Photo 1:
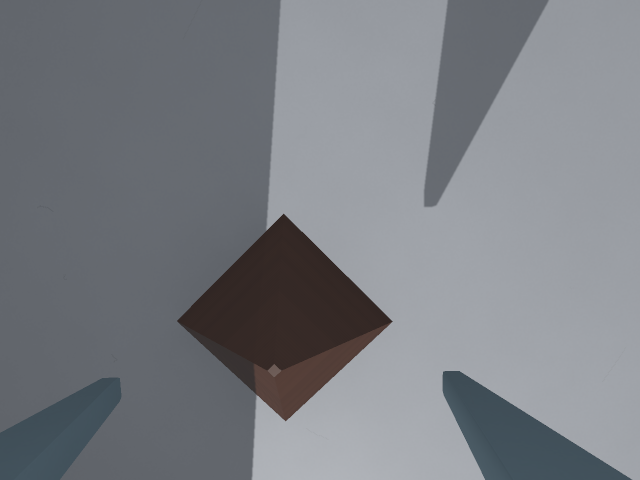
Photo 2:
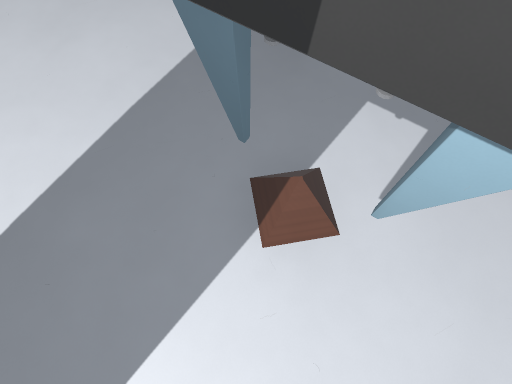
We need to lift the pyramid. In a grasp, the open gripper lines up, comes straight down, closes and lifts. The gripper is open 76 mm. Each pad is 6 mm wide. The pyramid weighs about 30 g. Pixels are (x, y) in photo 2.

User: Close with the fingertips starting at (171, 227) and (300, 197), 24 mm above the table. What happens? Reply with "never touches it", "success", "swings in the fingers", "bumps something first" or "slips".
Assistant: bumps something first

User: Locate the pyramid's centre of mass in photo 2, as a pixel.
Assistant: (294, 199)
